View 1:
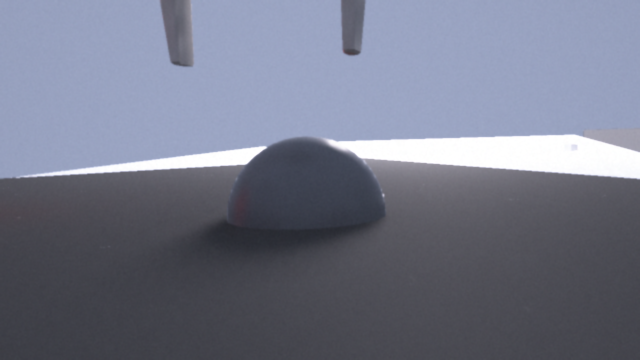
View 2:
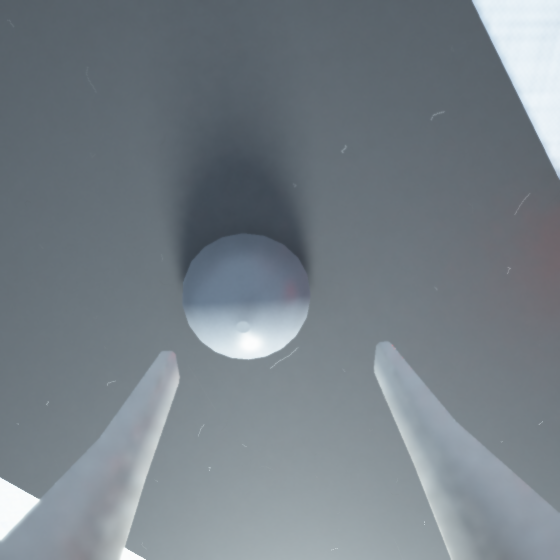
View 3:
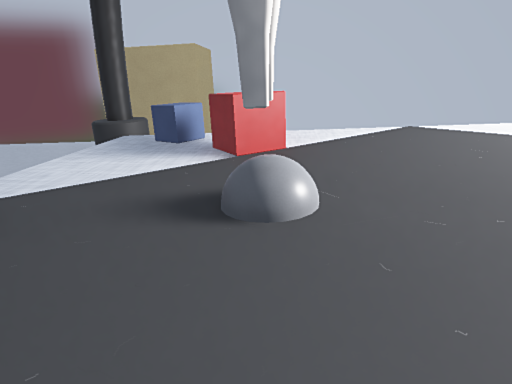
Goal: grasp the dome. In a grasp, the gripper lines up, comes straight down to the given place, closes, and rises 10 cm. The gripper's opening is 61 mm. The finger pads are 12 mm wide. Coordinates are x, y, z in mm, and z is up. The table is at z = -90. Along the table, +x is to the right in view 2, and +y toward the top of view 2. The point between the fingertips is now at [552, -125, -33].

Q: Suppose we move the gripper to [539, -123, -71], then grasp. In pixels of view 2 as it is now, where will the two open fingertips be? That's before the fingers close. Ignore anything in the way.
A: [168, 304] and [317, 298]

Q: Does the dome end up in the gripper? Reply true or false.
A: false

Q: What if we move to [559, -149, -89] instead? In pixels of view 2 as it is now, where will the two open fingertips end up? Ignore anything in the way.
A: [226, 334] and [351, 329]

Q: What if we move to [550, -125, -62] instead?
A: [191, 318] and [349, 312]
